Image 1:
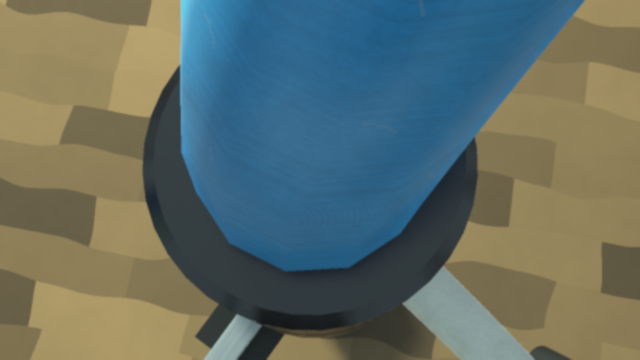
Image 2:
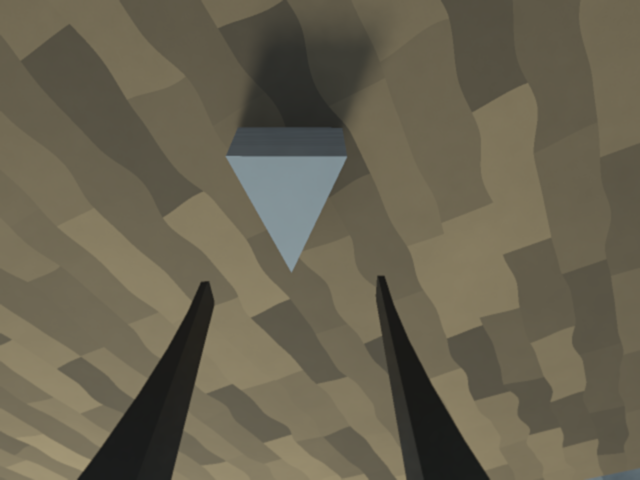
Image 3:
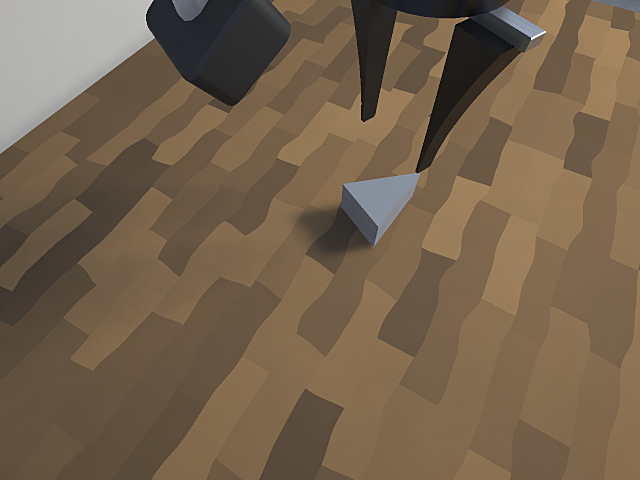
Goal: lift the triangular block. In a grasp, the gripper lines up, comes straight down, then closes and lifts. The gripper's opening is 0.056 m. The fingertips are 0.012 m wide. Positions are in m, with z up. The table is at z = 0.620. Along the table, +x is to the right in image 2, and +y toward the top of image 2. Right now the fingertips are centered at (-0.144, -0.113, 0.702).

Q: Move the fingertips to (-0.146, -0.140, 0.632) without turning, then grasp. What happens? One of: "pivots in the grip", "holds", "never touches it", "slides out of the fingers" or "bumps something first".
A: holds

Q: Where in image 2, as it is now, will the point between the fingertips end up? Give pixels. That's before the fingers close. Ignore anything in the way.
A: (296, 235)
